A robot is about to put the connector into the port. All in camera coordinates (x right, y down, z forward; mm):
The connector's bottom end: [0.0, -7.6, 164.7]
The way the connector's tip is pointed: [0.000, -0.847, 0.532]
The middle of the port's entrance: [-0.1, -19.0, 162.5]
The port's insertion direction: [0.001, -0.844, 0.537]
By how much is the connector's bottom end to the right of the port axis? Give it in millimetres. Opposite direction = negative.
0.1
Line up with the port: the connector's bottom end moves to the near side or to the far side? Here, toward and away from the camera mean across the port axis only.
near side
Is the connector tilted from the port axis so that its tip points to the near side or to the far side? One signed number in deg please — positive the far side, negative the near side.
0
